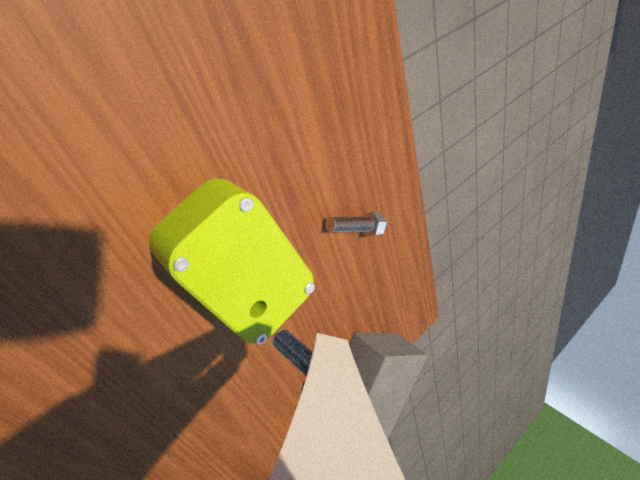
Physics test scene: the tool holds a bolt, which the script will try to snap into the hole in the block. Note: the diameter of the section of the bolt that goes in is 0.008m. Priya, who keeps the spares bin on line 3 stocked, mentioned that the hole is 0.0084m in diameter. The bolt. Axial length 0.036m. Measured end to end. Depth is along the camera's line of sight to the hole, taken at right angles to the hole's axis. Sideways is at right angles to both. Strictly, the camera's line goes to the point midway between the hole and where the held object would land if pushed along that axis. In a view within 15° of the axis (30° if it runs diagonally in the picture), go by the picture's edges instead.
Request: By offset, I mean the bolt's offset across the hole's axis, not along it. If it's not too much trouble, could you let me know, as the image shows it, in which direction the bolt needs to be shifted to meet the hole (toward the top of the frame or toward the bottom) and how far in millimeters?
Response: Toward the top of the frame, 2.2 mm
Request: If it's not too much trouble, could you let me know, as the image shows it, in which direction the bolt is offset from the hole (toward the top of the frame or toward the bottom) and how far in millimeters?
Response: Toward the bottom of the frame, 2.2 mm
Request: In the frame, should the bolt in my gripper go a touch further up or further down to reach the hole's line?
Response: up
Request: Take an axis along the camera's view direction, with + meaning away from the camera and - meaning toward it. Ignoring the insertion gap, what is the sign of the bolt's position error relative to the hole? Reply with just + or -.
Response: -
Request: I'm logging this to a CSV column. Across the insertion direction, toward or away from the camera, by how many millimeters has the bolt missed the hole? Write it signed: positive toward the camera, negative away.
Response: 2.2
